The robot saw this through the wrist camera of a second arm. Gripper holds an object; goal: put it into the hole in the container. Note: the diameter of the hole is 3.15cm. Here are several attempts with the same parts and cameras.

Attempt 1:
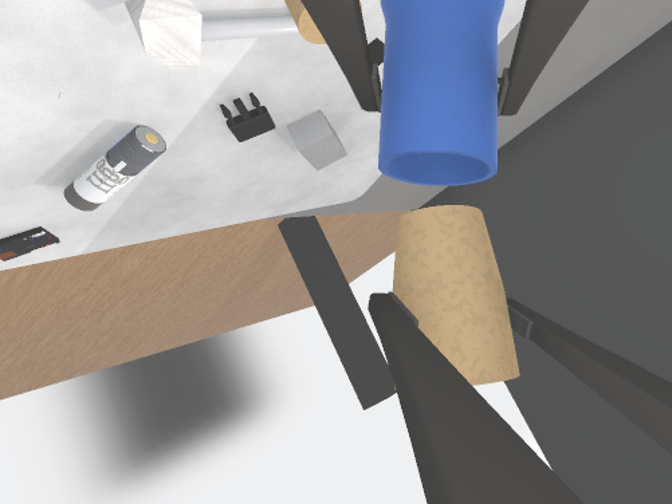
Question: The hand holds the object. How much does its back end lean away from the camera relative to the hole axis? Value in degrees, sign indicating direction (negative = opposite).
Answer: -4
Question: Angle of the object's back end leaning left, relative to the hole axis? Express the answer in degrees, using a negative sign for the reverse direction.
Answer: -7
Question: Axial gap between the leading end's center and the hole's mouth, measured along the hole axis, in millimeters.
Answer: 15.1 mm

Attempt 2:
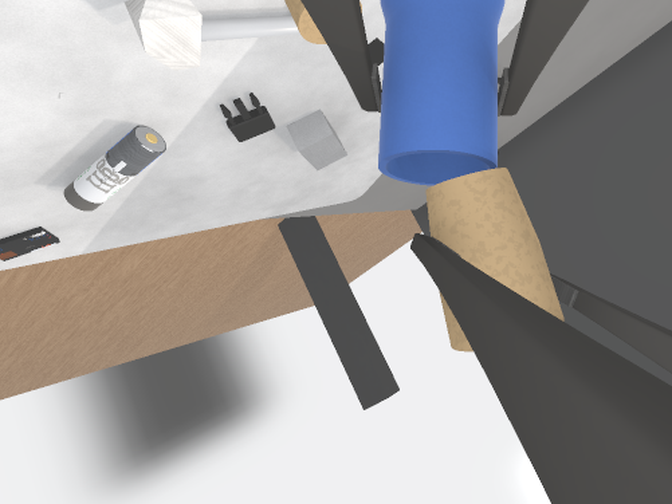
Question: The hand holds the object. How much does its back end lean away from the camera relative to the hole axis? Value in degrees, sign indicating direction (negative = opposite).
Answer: 9
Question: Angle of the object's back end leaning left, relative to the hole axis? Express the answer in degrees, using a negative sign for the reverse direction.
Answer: -16
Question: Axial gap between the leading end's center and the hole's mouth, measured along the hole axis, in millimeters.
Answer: 4.0 mm
